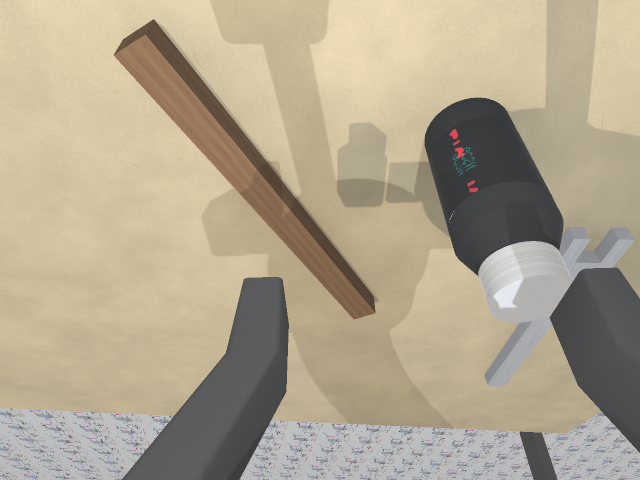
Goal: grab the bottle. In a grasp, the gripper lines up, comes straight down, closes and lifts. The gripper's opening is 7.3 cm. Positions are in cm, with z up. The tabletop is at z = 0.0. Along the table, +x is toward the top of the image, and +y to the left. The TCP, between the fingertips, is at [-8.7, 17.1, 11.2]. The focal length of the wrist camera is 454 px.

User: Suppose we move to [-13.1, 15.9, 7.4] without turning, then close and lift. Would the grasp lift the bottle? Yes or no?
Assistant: No

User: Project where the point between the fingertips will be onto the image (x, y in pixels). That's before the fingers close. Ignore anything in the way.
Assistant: [420, 281]
